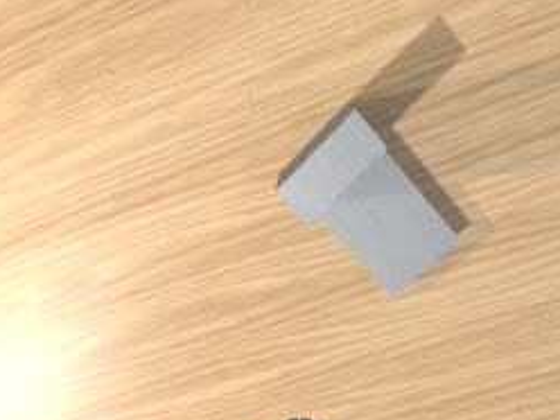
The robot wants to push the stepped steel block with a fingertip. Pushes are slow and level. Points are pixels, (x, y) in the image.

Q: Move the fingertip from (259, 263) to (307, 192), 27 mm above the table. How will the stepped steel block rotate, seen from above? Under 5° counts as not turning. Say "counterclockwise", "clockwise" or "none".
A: clockwise
